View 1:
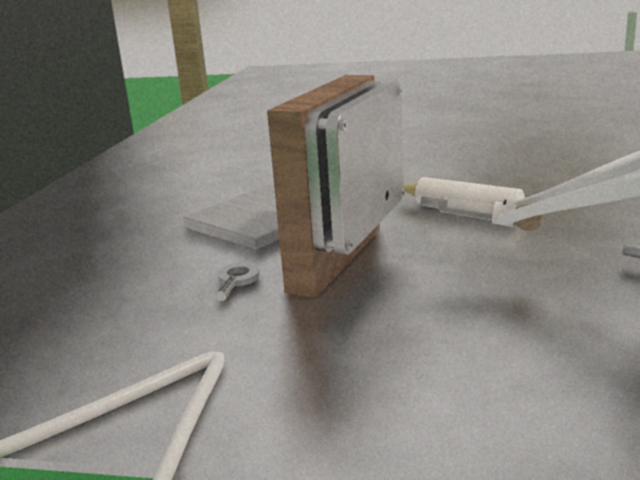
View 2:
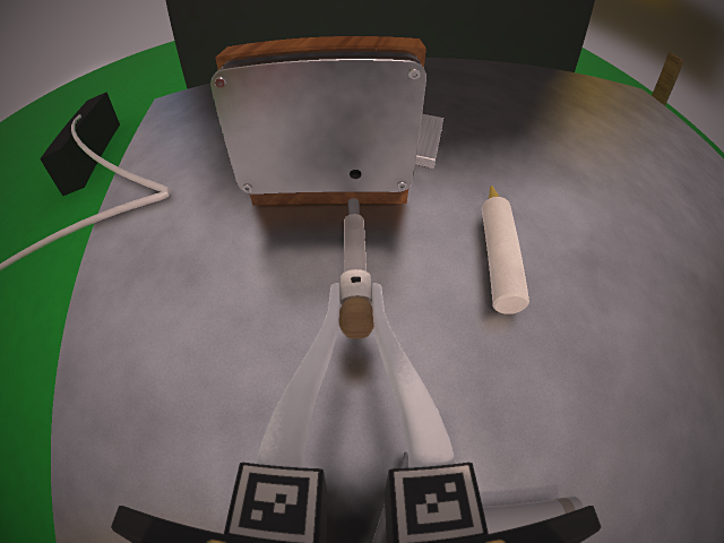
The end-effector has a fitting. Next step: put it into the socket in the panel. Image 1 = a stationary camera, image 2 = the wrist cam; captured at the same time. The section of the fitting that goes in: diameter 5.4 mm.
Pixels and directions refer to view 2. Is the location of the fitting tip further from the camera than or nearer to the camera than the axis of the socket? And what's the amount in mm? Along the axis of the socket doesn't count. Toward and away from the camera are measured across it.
0.9 mm further

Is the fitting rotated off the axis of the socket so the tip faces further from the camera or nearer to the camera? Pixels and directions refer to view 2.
nearer

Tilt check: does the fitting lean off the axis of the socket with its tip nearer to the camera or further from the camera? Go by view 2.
nearer

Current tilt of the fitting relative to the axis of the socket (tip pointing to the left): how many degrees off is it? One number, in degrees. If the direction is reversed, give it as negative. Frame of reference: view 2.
2

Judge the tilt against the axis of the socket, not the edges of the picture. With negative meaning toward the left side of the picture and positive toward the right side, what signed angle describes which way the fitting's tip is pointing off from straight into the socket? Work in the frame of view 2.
-2°
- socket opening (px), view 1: (387, 195)
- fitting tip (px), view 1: (421, 200)
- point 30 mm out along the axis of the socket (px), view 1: (440, 199)
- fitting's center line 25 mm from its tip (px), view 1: (467, 207)
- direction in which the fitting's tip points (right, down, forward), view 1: [-0.92, -0.17, 0.35]
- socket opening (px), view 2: (355, 174)
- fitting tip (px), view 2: (353, 202)
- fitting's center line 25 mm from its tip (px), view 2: (354, 247)
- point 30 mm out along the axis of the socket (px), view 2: (355, 216)
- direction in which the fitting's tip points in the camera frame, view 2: [-0.03, -0.85, 0.52]
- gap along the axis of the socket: 20.0 mm
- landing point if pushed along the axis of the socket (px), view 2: (353, 175)
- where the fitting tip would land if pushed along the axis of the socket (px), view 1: (386, 197)
